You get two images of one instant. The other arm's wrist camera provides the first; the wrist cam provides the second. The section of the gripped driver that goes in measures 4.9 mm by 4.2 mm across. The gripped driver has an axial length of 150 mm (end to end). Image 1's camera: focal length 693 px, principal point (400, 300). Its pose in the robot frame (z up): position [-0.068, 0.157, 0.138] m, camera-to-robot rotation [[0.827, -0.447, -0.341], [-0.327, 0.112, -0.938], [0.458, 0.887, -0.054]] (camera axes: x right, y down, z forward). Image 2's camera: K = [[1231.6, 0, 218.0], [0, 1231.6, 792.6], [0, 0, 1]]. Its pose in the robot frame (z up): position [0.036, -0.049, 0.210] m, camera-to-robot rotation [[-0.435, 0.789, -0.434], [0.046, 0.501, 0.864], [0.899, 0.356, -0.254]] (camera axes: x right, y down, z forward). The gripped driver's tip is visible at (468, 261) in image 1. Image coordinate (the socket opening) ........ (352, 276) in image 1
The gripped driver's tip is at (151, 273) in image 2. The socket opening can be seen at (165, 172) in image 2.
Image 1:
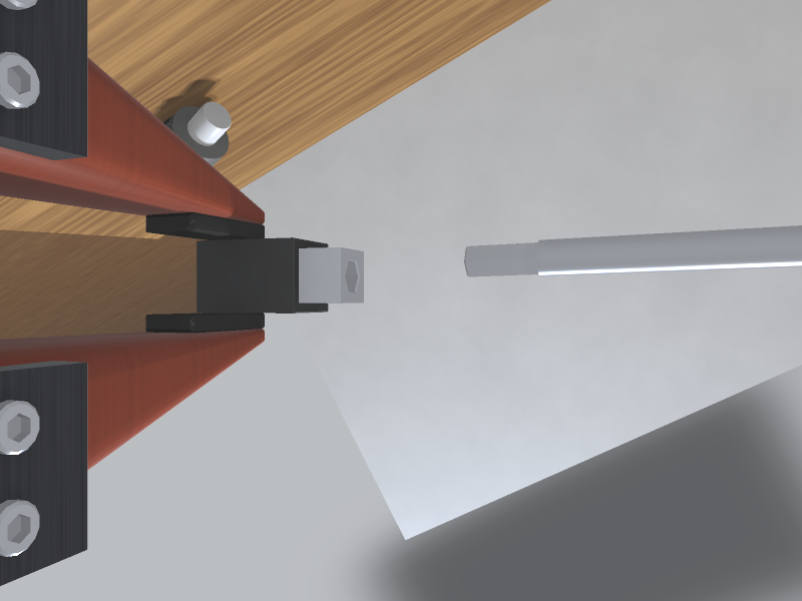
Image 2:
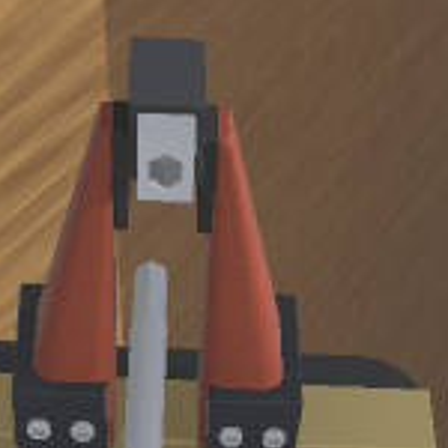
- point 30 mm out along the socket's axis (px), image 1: (552, 273)
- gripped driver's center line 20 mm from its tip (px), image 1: (617, 254)
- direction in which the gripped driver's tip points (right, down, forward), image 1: [-0.93, 0.02, 0.37]
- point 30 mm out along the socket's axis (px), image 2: (164, 310)
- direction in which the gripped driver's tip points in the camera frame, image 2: [0.01, -0.89, 0.46]
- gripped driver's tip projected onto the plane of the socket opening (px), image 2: (152, 190)
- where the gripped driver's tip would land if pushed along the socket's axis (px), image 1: (345, 263)
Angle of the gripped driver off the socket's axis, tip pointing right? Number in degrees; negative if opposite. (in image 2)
1
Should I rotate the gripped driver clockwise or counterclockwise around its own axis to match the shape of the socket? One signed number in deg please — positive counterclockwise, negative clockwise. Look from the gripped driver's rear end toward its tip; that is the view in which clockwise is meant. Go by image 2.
-5
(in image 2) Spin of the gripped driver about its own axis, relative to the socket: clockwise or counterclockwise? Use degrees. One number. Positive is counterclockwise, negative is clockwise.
5
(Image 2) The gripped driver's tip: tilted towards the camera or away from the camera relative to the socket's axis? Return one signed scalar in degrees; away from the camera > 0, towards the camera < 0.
-3
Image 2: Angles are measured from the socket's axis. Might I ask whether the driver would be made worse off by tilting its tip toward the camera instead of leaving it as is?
Yes
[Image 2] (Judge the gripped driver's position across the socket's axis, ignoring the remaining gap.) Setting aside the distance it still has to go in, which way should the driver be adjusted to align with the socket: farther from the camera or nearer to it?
Nearer
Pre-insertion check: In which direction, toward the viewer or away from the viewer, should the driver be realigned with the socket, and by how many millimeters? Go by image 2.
Toward the viewer, 2.9 mm
